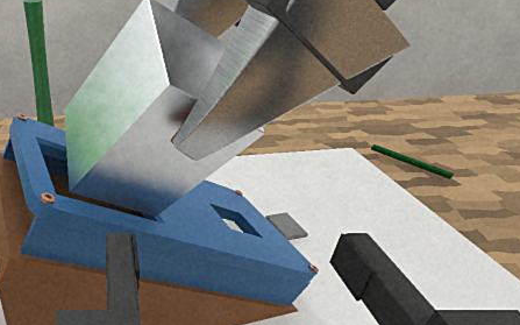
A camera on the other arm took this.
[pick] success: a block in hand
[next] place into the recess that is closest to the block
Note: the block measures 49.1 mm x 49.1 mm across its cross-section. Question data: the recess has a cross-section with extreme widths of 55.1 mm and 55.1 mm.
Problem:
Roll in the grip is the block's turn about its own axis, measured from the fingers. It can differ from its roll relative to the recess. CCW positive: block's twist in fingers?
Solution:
+11°

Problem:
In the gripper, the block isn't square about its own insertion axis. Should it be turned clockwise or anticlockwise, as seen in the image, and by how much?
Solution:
clockwise, 11°

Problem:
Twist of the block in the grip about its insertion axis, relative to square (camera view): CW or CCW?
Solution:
CCW

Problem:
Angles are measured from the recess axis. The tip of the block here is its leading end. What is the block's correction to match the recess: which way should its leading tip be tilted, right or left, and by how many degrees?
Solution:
Right, 13 degrees

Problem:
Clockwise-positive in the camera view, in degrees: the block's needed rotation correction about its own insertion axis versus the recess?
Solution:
2°

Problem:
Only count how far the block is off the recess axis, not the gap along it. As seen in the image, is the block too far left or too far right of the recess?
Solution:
Too far right

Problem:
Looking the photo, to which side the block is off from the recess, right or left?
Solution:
Right

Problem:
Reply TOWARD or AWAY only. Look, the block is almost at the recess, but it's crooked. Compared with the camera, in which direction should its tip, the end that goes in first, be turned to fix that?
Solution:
TOWARD

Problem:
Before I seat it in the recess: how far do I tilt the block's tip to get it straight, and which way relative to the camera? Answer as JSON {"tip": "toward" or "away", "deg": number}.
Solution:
{"tip": "toward", "deg": 21}

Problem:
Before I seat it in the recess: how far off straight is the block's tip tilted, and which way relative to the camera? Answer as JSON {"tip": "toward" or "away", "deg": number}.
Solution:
{"tip": "away", "deg": 21}

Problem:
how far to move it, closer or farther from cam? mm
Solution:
farther, 3.2 mm

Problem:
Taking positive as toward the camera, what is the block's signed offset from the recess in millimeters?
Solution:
+3.2 mm
